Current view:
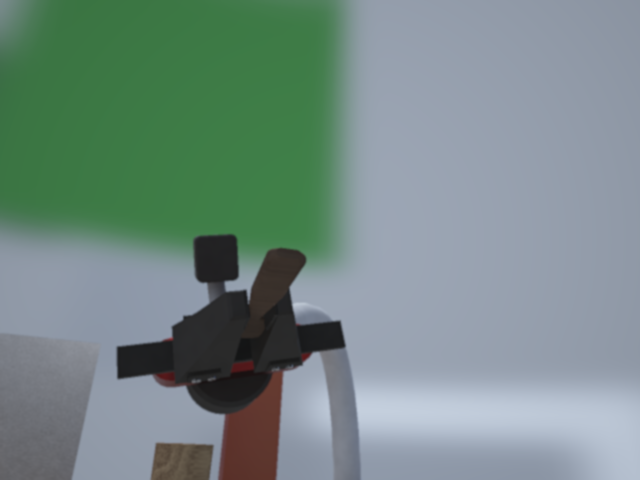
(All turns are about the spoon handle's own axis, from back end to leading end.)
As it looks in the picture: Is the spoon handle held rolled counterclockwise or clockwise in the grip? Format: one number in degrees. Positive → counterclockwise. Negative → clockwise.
-12
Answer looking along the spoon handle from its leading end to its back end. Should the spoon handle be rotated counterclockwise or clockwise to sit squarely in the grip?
counterclockwise
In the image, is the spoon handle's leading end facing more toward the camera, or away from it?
toward
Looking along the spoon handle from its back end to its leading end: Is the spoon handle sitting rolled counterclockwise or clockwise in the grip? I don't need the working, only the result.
counterclockwise
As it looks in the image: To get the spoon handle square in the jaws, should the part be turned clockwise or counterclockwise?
counterclockwise
